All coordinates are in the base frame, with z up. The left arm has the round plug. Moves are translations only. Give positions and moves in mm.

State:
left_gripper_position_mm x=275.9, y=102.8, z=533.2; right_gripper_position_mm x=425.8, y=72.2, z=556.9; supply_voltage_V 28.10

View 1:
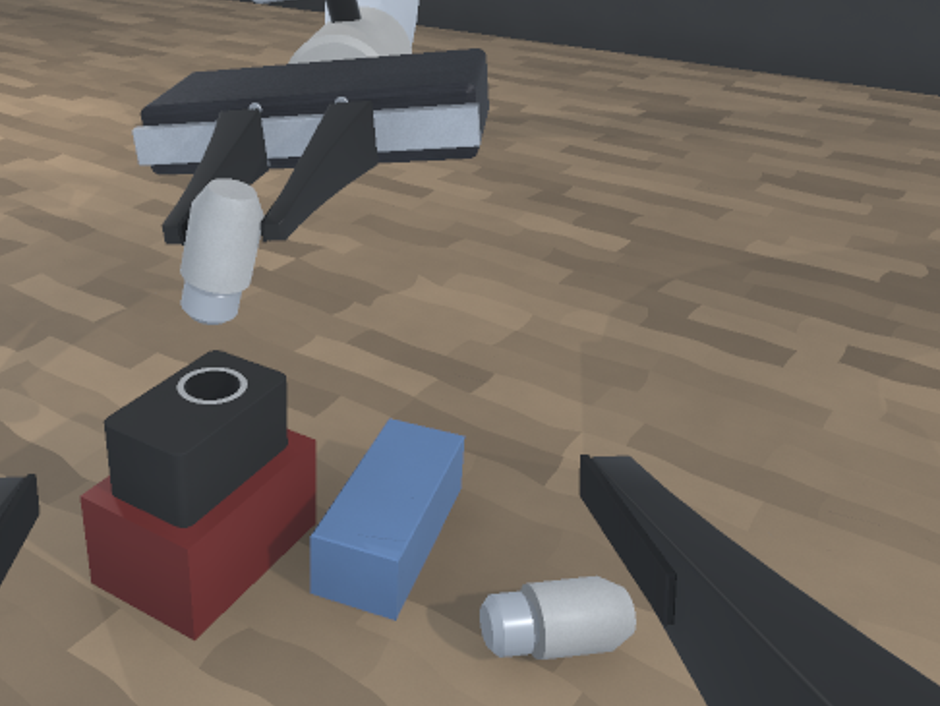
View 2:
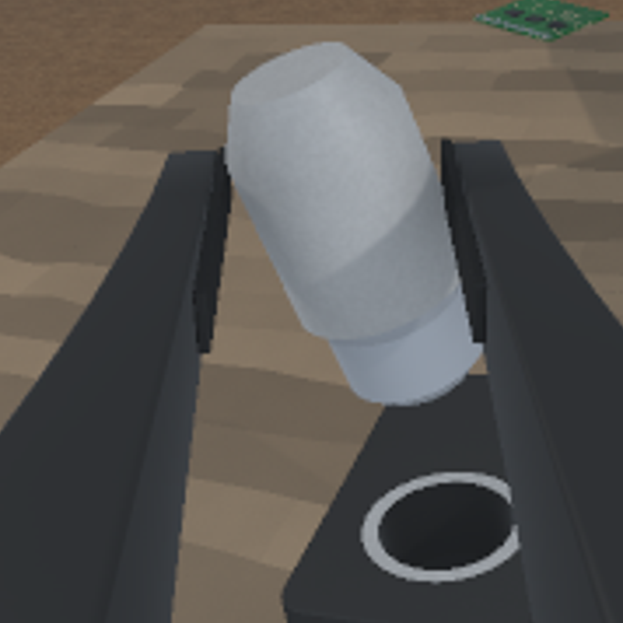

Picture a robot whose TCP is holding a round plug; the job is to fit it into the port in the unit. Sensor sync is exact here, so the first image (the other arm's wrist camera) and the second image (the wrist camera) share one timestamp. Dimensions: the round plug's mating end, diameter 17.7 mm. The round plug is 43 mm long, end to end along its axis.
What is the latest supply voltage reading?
28.10 V
